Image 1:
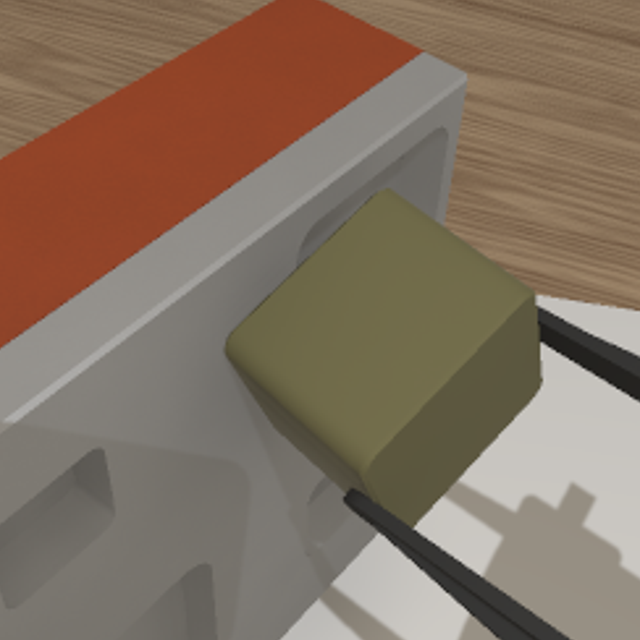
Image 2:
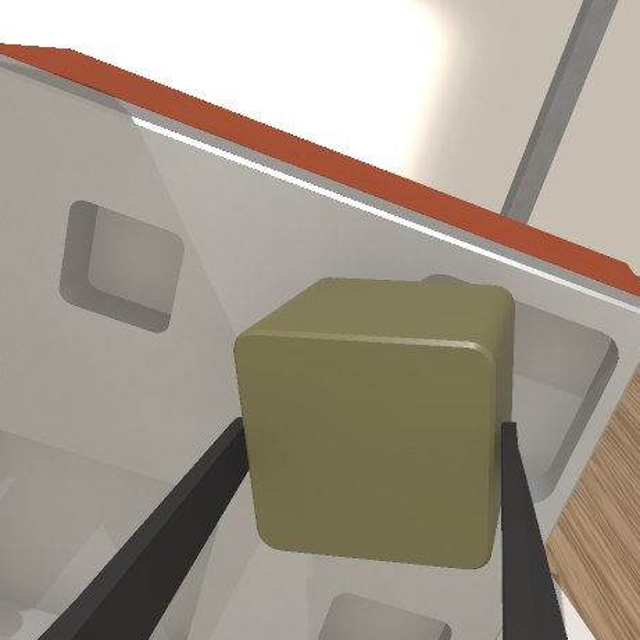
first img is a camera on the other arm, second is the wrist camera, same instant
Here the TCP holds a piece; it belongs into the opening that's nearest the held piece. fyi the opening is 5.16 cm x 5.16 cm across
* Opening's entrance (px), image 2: (487, 397)
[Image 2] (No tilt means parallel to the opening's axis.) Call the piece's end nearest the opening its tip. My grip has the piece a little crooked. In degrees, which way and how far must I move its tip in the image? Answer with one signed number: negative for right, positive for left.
7°
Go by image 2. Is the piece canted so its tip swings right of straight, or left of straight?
Right
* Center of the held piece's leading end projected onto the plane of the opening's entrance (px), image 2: (415, 370)
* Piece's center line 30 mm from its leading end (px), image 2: (378, 436)
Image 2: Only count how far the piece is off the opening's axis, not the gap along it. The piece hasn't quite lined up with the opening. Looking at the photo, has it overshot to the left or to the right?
It has overshot to the left.
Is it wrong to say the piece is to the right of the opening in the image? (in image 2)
Yes
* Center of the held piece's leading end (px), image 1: (328, 313)
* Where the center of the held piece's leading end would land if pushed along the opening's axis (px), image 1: (316, 306)
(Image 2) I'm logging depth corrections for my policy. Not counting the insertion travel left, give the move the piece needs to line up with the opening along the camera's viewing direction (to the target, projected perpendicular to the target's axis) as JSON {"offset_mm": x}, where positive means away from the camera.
{"offset_mm": 4}
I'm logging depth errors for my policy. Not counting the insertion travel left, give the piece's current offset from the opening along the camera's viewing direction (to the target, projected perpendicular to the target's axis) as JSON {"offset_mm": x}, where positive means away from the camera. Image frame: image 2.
{"offset_mm": -4}
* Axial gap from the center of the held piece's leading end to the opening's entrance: 3 mm
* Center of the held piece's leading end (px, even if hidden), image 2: (414, 376)
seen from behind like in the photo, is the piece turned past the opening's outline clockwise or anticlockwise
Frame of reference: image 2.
anticlockwise
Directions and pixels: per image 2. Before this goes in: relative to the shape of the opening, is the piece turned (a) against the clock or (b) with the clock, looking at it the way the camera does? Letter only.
a
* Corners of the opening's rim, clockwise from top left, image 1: (297, 236), (451, 116), (426, 280), (292, 401)
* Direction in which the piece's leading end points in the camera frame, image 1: [-0.70, -0.55, 0.45]
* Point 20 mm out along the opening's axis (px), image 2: (486, 438)
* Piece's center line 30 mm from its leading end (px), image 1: (432, 398)
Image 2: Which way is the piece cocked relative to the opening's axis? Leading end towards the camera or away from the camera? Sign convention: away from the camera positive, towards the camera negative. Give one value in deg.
1
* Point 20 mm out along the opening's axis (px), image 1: (444, 305)
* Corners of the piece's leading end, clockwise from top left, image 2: (314, 279), (512, 288), (507, 467), (328, 452)
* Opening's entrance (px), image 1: (370, 261)
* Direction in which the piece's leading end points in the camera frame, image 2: [0.13, -0.35, 0.93]
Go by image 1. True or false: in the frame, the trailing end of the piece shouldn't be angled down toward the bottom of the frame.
True
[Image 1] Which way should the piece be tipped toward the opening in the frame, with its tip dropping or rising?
dropping
